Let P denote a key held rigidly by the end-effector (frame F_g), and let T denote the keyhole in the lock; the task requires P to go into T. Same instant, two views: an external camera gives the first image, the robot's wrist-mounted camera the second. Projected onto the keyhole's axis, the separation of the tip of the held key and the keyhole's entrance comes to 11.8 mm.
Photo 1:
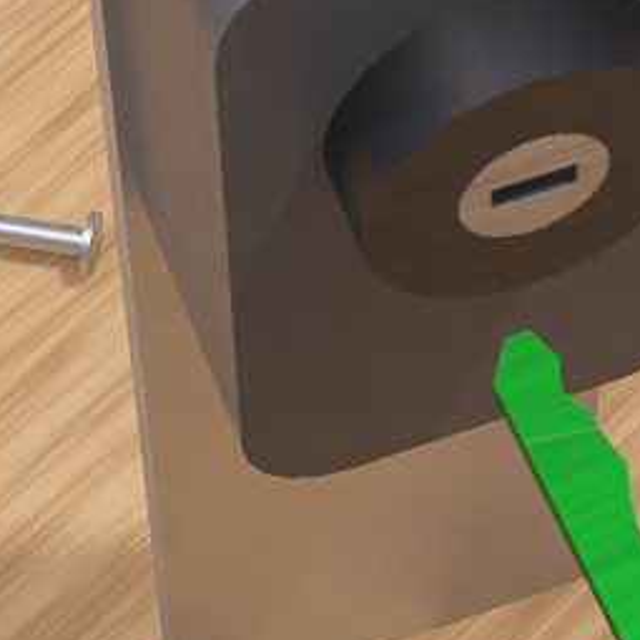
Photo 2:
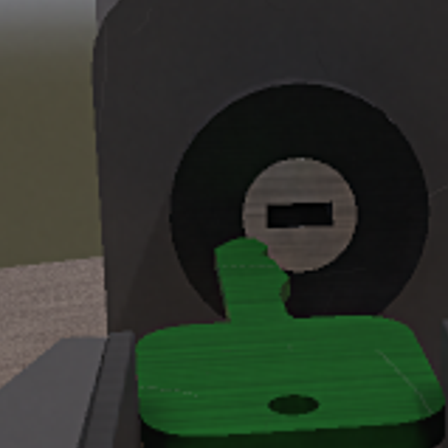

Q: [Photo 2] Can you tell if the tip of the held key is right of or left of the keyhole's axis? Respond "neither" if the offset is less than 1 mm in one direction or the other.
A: Left

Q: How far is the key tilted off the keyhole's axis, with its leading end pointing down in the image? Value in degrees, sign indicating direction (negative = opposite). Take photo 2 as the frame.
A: -8

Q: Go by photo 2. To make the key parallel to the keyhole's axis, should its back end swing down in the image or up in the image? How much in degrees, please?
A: 8° up

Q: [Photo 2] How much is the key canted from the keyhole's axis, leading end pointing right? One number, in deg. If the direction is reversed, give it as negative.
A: -4

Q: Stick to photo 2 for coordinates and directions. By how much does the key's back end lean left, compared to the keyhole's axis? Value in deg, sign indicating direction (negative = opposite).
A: -4

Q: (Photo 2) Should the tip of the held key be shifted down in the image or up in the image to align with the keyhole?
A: Up
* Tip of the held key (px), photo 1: (515, 339)
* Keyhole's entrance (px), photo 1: (534, 185)
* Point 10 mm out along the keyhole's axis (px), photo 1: (582, 287)
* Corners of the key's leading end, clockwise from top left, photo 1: (504, 339), (528, 329), (526, 340), (503, 349)
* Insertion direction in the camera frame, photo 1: [-0.37, -0.77, 0.51]
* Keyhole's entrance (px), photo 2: (299, 215)
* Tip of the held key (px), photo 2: (245, 247)
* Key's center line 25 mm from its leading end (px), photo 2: (268, 331)
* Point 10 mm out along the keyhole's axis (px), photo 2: (303, 230)
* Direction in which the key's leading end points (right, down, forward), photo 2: [-0.10, -0.39, 0.92]
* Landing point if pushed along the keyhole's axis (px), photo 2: (244, 229)
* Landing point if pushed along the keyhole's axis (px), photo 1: (460, 218)
